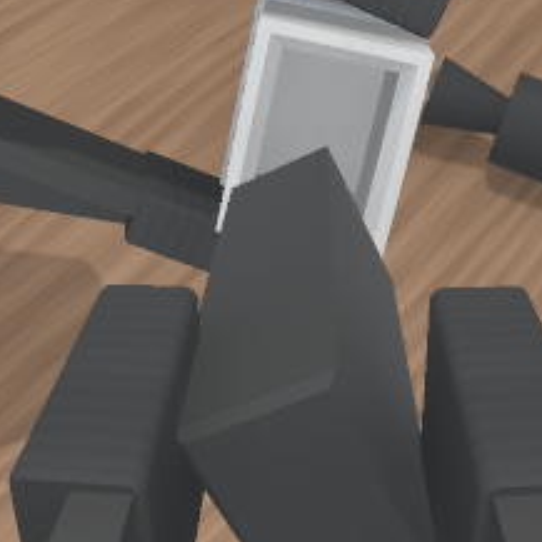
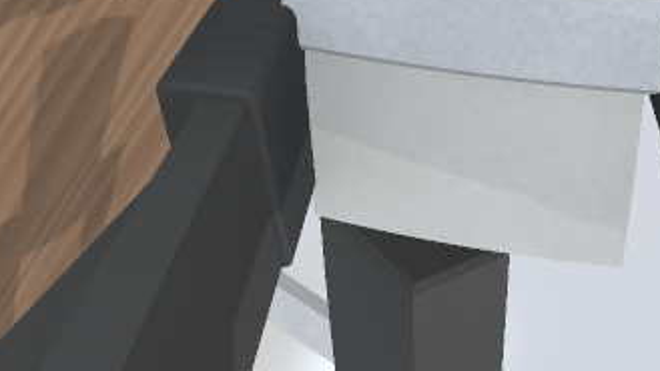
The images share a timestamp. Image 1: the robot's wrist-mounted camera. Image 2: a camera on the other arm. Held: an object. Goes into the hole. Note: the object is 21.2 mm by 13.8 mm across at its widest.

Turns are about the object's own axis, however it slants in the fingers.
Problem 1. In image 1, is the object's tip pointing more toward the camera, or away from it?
Away
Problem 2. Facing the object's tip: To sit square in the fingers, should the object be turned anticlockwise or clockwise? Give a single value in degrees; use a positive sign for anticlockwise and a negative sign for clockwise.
25
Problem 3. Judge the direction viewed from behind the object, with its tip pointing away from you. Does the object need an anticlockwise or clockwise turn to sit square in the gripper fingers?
Clockwise
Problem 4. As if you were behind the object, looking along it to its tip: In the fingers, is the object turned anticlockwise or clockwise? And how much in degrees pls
Anticlockwise, 25°
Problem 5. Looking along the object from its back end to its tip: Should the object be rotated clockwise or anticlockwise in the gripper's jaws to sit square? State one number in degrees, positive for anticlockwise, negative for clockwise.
-25
